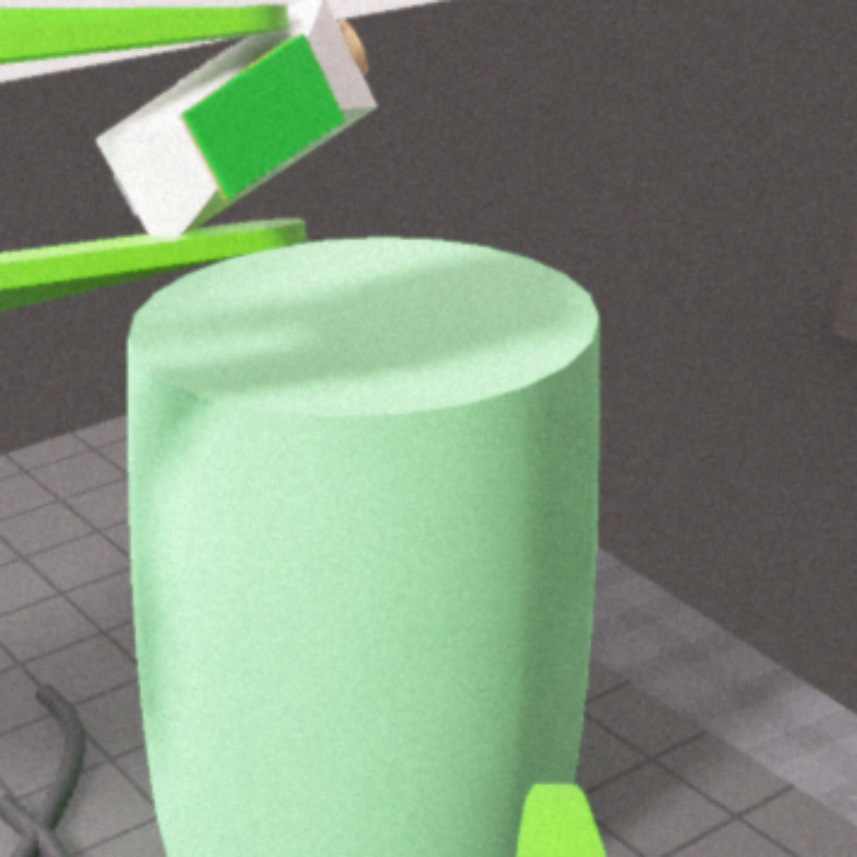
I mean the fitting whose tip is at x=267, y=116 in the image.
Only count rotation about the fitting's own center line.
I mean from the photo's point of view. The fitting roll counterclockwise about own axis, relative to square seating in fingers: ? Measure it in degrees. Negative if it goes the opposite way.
24
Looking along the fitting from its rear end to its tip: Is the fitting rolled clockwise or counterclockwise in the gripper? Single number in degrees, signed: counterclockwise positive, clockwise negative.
-24
